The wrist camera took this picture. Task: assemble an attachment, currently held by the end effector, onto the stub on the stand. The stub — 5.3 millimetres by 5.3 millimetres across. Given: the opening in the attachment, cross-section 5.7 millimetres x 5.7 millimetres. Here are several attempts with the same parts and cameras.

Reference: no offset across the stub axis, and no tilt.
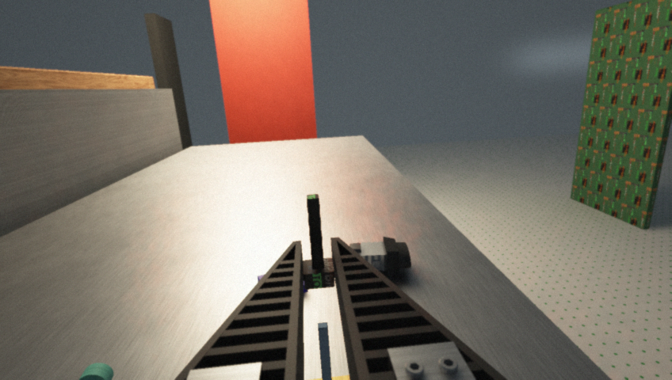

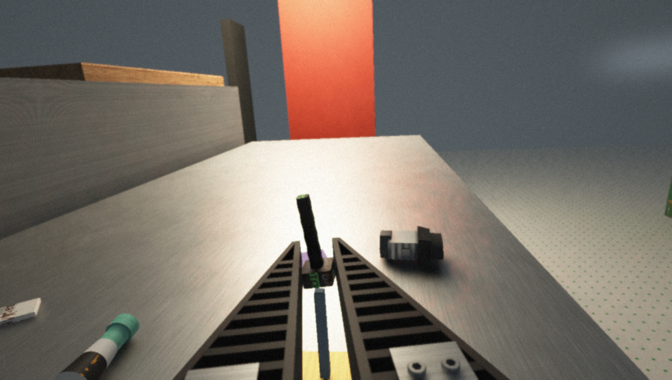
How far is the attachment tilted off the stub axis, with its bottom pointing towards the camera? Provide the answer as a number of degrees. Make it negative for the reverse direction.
1.2
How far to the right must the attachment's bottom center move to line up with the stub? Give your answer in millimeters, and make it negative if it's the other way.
-1.0
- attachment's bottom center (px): [320, 280]
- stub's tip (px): [319, 290]

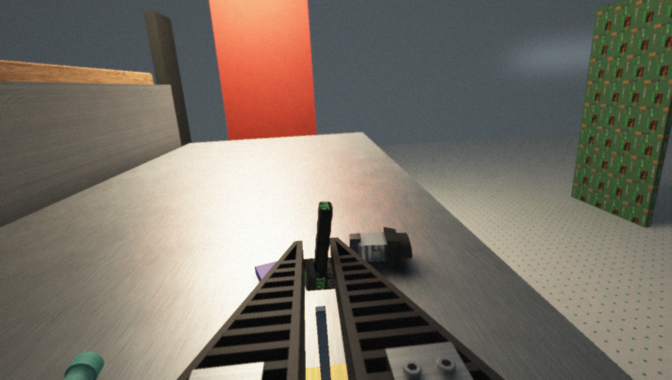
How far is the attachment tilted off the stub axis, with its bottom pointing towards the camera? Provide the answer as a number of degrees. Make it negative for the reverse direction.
-12.3
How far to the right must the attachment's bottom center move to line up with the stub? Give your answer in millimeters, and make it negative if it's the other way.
-0.4
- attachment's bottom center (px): [319, 280]
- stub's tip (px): [320, 308]
